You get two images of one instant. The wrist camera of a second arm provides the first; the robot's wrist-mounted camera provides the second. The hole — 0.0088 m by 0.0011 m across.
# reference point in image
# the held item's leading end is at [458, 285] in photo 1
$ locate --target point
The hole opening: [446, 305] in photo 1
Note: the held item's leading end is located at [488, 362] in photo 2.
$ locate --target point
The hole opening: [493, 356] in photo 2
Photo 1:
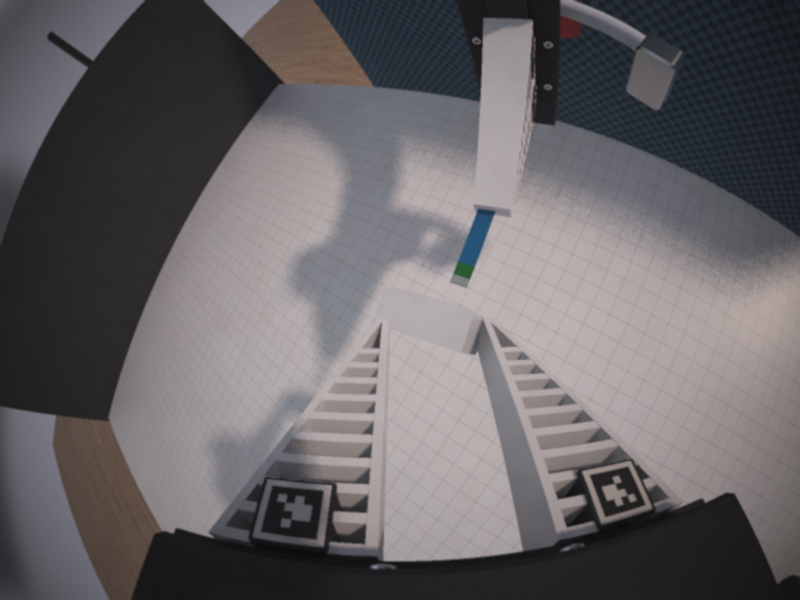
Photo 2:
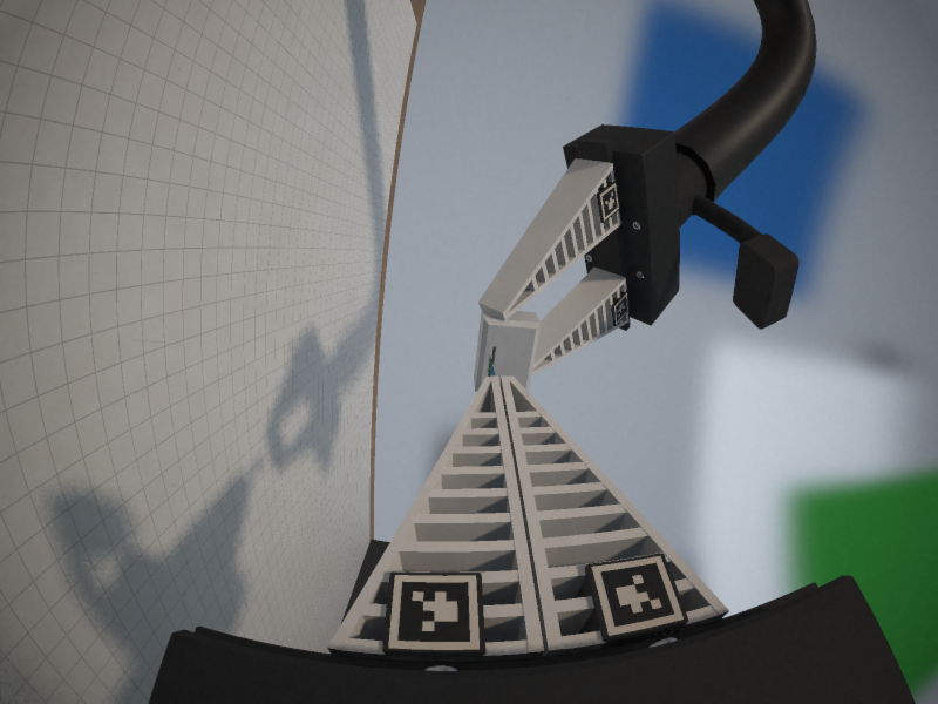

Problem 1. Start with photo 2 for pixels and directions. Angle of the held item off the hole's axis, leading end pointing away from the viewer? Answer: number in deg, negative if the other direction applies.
+4.5
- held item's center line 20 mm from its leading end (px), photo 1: [474, 243]
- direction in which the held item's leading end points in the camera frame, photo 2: [-0.04, -0.35, 0.94]
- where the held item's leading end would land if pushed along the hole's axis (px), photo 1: [451, 307]
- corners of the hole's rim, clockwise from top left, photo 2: [493, 347], [495, 347], [493, 364], [490, 364]
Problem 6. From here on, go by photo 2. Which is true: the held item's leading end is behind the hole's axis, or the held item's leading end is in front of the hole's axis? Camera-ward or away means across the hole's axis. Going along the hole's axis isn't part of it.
in front
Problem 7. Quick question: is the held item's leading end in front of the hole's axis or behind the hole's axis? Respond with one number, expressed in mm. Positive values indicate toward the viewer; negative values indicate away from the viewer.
+2
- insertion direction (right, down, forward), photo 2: [-0.04, -0.43, 0.90]
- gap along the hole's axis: 10 mm
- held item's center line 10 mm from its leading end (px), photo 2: [490, 372]
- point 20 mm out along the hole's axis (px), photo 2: [497, 377]
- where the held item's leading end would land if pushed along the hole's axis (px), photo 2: [486, 352]
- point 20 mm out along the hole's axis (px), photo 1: [459, 260]
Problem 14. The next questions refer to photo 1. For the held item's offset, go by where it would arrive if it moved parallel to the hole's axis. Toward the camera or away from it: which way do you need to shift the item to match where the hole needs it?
Toward
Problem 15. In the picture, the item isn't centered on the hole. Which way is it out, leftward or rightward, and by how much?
Rightward, 2 mm
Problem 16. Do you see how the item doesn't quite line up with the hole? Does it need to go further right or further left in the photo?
It needs to go further left.
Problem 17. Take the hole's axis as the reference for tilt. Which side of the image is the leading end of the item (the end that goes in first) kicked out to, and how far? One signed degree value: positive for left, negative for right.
4.4°
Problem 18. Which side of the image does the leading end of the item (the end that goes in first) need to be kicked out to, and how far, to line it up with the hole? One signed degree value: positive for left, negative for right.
-4.4°
